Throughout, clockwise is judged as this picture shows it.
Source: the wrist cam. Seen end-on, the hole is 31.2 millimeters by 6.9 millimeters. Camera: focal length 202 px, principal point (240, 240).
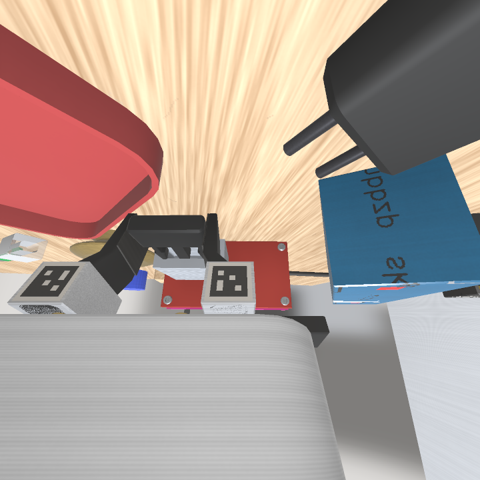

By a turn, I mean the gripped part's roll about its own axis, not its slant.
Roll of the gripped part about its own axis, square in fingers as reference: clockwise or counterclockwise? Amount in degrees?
0°
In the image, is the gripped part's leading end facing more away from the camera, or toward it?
away
